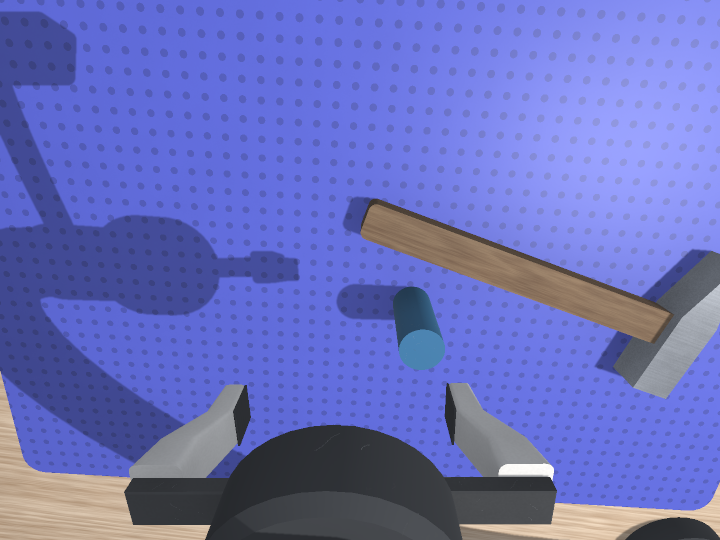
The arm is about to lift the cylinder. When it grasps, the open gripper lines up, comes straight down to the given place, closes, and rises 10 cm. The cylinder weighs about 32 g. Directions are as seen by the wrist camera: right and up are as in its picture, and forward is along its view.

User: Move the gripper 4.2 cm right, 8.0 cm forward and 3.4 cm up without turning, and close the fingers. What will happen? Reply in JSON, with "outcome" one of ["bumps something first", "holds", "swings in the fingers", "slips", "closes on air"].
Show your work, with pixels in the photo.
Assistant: Open fingertips: (355, 301) and (490, 300)
Their height above the table: 5.1 cm
Way in: clear.
Between the pads: nothing. They close 0.4 cm to the side of it.
Answer: {"outcome": "closes on air"}
